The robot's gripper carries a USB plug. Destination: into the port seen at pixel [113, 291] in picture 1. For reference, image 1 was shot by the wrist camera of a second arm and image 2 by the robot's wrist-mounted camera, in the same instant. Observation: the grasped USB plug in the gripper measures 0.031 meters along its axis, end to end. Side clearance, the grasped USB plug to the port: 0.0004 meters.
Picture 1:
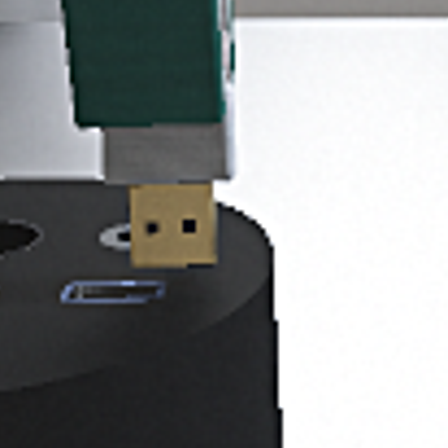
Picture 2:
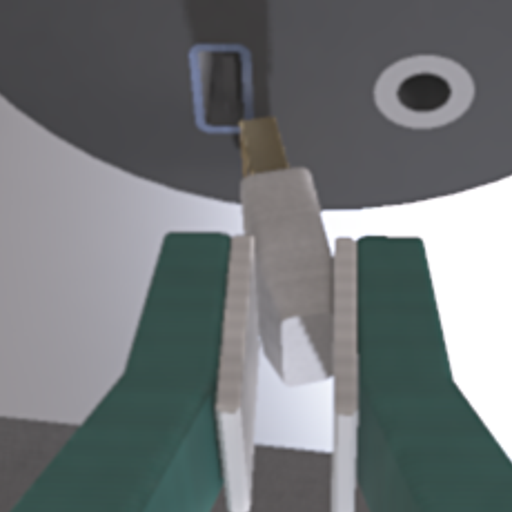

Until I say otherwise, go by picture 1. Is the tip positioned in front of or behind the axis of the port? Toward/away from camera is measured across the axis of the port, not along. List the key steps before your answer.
Picture 1: tip at (174, 264), port at (113, 291)
Picture 2: tip at (258, 151), port at (222, 89)
Let g be the gap along the axis, d the offset away from picture 1's camera, and s the offset to the right in picture 1
s ≈ 9.1 mm
In picture 1 it looks 3.1 mm out along the axis: 0.94 g + 0.35 d - 0.01 s = 3.1
In picture 2 it looks 5.5 mm across the axis (right is positive): 0.96 d + 0.29 s = 5.5
Solving: g = 2.3 mm, d = 3.0 mm
Answer: Behind
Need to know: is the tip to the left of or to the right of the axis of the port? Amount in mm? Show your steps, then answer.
Tip at (174, 264), port at (113, 291)
Gap along the axis ≈ 2.2 mm
Pushed straight in, it lands at (175, 279)
Its miss has a component of 62.8 px to the right
Scale that way ≈ 6.9 px/mm
Offset = 62.8 / 6.9 = 9.1 mm
Answer: Right, 9.1 mm
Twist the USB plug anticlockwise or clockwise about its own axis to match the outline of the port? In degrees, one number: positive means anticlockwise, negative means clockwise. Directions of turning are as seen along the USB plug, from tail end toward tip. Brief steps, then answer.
Across its tip, its midline runs from (133, 265) to (215, 263)
Matched to the port, that would run from (133, 265) to (215, 263)
So it's rolled about 0°
Answer: 0
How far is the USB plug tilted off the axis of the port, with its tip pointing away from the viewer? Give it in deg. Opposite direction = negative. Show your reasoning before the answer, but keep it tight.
If it were straight, the USB plug would be seen about 71° from end-on
It's seen about 84° from end-on
Its tail end leans 84 - 71 = 13° away from the viewer, so its tip points toward the viewer
Answer: -13
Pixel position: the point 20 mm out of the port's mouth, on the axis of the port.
(101, 156)
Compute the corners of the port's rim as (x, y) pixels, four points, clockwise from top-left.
(73, 286), (159, 284), (155, 297), (66, 299)
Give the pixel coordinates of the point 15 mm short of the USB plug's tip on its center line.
(170, 161)
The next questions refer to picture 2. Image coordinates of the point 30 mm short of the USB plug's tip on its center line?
(306, 345)
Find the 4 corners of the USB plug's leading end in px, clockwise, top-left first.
(239, 120), (274, 114), (277, 180), (243, 185)
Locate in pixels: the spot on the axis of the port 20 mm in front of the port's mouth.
(208, 211)
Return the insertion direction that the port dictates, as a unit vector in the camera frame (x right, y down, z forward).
[0.03, -0.67, 0.74]
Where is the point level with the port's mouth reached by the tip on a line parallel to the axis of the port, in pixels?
(259, 138)
